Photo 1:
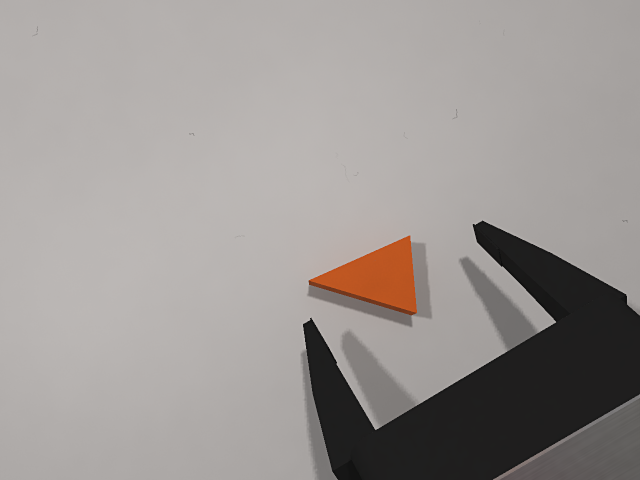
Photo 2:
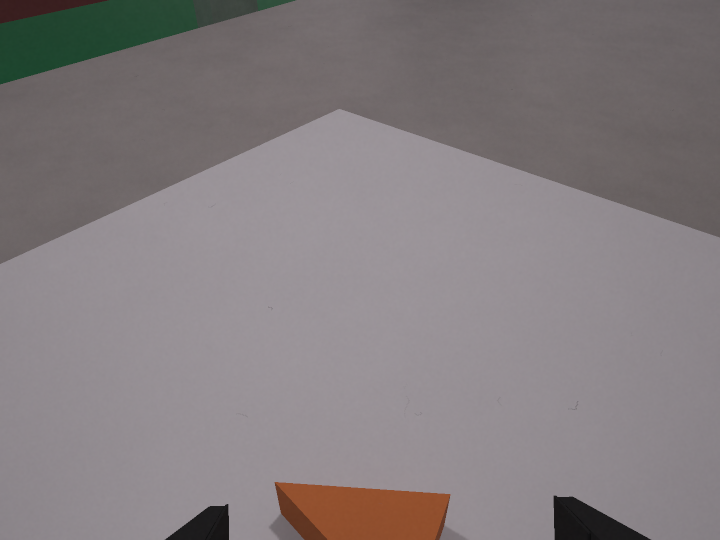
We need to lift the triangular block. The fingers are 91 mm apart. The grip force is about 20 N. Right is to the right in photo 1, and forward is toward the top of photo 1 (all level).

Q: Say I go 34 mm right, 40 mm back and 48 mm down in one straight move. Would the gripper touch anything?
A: Yes.
